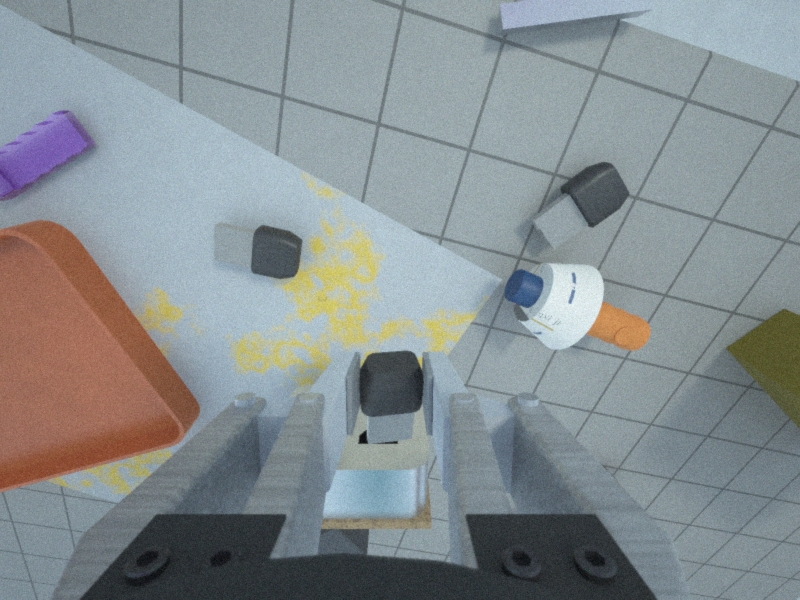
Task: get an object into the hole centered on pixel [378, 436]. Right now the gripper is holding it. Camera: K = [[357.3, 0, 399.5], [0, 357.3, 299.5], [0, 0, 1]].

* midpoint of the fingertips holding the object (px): [391, 376]
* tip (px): [388, 433]
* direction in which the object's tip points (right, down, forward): [-0.05, 0.86, 0.51]
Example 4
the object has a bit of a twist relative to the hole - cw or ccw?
ccw
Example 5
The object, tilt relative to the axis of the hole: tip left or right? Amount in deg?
left, 3°
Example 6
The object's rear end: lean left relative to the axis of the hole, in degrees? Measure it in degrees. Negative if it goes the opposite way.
-3
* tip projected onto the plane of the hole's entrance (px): [389, 465]
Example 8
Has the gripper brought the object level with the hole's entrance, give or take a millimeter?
no
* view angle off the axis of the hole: 44°
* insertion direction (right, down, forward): [0.00, 0.90, 0.43]
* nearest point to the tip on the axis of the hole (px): [377, 406]
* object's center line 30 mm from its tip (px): [391, 376]
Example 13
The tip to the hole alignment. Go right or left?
left
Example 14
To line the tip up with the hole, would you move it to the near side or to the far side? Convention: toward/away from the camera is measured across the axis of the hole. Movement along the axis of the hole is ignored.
far side
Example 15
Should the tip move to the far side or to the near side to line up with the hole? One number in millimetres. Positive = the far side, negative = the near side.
16
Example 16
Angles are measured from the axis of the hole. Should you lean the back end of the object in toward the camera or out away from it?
away
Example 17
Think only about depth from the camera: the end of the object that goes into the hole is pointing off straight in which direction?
Away from the camera
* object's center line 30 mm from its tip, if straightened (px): [387, 370]
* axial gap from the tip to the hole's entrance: 18 mm
